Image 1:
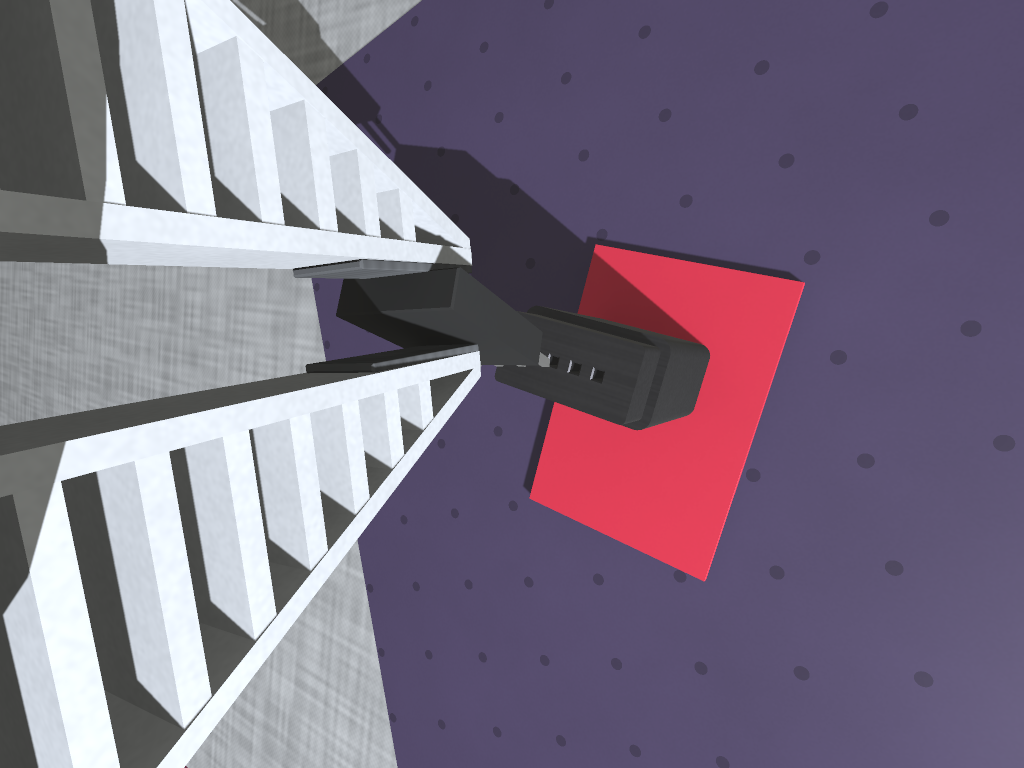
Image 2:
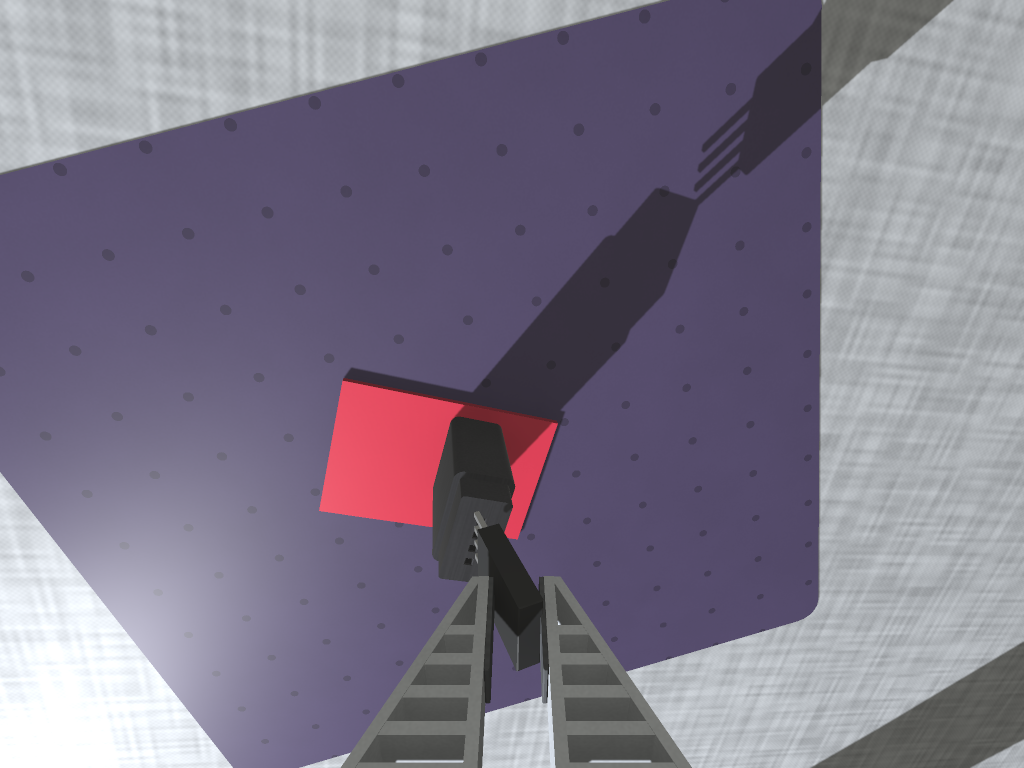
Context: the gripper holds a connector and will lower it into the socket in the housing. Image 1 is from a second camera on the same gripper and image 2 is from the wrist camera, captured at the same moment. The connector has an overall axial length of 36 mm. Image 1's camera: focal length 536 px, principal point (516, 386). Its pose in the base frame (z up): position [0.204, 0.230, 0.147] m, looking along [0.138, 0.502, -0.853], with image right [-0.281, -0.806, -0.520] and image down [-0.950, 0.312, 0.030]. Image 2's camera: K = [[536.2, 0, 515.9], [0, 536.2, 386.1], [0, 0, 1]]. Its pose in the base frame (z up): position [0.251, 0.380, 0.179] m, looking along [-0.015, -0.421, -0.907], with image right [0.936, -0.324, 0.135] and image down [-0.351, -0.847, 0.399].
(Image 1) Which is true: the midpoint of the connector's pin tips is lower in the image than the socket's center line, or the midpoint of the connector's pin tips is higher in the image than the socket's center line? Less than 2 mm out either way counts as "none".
none
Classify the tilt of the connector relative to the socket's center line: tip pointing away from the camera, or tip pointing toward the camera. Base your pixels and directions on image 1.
Away
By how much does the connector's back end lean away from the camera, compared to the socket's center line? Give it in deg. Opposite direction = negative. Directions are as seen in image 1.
-3
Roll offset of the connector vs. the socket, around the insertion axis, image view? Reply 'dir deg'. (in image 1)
ccw 16
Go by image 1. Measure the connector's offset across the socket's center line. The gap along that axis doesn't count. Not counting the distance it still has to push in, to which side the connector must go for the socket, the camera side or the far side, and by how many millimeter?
To the camera side, 8.2 mm.
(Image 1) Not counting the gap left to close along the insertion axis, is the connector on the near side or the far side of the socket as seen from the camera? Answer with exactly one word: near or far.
far
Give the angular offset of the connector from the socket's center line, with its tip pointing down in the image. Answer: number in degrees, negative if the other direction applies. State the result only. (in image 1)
+16
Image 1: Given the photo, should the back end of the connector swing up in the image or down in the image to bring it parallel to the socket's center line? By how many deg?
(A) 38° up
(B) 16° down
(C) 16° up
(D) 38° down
B
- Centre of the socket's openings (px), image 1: (563, 364)
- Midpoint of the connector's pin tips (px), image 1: (511, 362)
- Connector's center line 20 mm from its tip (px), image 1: (456, 330)
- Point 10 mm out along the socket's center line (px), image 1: (539, 364)
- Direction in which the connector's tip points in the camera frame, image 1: [0.45, 0.24, 0.86]
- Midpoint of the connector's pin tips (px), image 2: (476, 534)
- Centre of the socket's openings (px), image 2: (475, 542)
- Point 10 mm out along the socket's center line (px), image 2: (477, 565)
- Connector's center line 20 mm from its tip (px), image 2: (503, 585)
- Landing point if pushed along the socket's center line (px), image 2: (475, 519)
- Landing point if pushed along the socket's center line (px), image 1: (528, 363)
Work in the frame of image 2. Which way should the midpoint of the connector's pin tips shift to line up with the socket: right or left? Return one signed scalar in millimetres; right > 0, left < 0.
-0.8
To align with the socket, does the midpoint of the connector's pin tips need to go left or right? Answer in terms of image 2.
Left
